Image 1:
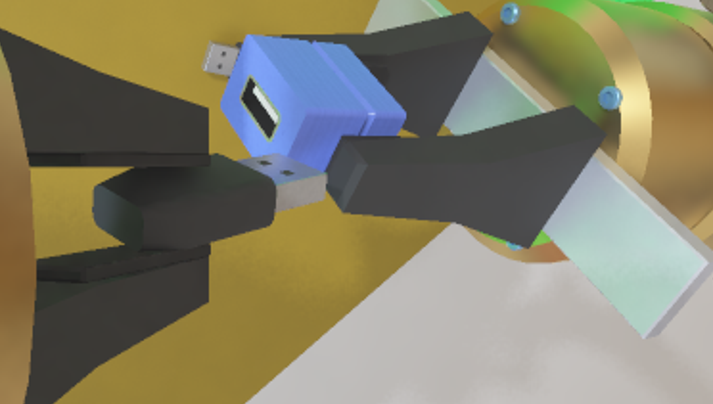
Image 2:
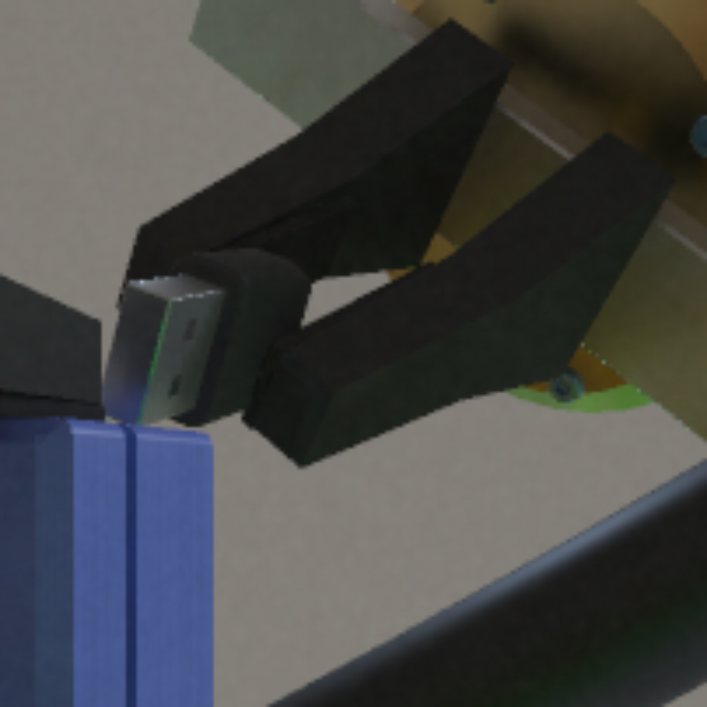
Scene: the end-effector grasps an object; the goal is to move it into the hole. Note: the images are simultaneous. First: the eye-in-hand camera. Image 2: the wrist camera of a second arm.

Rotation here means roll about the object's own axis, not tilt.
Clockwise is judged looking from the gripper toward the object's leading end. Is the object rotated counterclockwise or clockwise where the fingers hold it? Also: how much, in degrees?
clockwise, 17°

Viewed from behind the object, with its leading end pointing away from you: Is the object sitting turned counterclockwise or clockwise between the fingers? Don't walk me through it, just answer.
clockwise

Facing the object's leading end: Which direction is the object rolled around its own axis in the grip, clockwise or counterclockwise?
counterclockwise

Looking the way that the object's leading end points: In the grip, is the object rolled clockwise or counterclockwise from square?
clockwise
